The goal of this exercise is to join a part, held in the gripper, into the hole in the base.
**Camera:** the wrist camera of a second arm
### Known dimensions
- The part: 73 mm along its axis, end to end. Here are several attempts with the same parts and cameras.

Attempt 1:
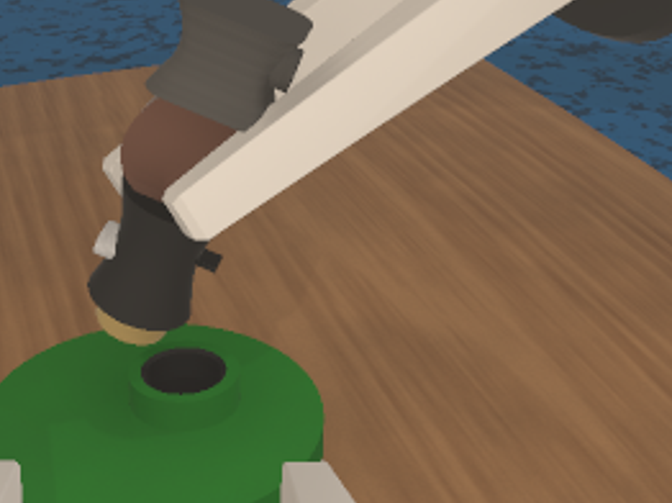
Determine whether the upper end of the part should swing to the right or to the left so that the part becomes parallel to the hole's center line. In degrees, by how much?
left, 20°

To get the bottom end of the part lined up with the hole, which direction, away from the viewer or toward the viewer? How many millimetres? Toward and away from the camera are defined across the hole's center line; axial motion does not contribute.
toward, 12.4 mm
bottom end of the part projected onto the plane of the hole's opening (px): [132, 342]

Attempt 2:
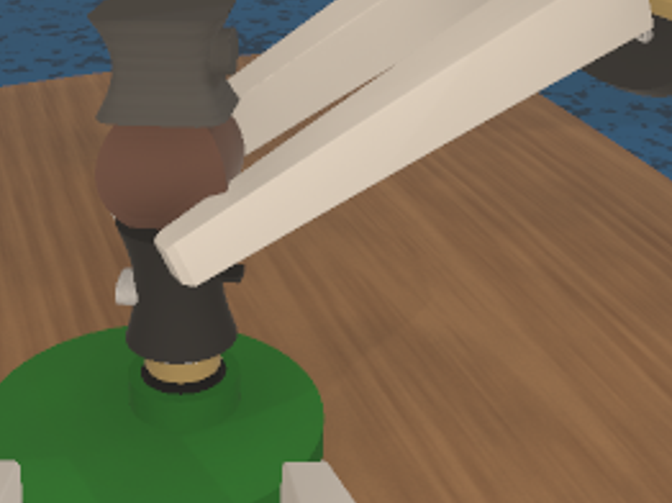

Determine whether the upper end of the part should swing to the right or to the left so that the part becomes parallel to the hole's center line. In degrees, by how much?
0°

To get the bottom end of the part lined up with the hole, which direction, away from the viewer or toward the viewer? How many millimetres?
0.0 mm
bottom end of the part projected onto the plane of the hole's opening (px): [183, 370]

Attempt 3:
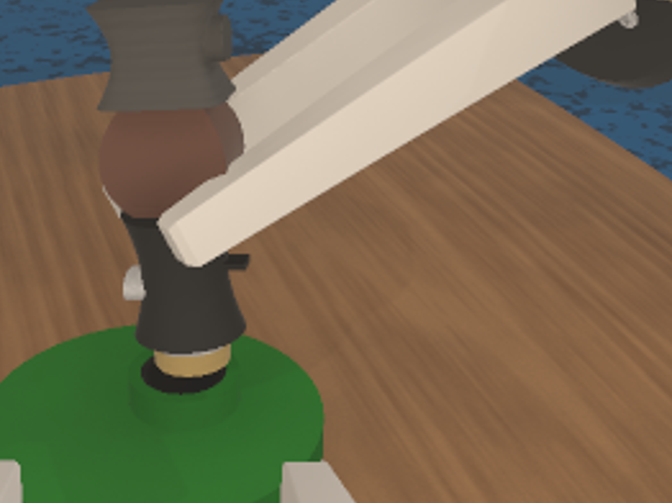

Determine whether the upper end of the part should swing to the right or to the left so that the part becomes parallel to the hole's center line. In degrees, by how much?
right, 2°

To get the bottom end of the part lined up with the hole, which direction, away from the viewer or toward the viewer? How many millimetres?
toward, 1.0 mm
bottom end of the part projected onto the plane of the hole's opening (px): [193, 366]

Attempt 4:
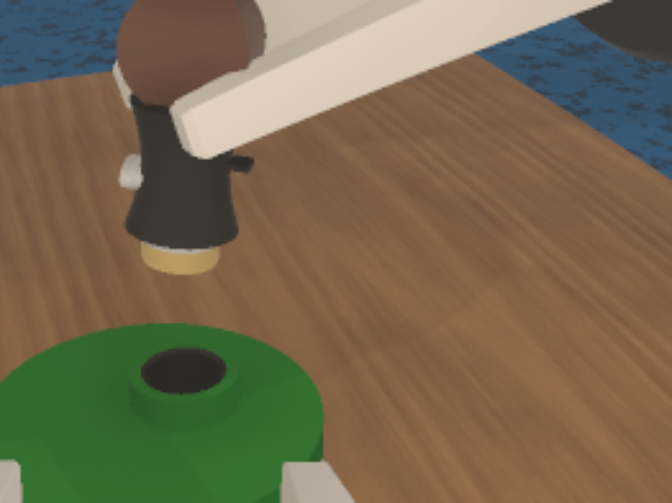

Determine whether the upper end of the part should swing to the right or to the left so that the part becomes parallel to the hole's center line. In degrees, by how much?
left, 6°

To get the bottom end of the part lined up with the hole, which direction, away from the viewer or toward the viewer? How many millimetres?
toward, 6.1 mm
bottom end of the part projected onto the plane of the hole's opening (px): [185, 353]

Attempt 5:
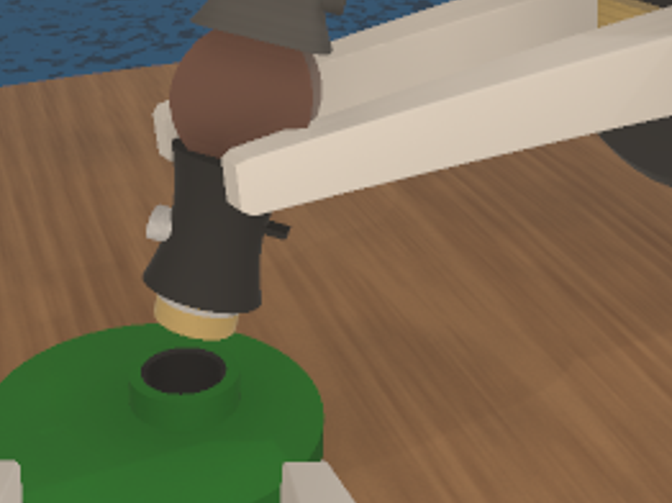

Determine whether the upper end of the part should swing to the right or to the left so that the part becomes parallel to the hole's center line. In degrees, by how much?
left, 15°

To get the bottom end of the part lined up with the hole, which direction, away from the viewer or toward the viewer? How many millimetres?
away, 12.1 mm
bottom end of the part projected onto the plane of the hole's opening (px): [197, 403]
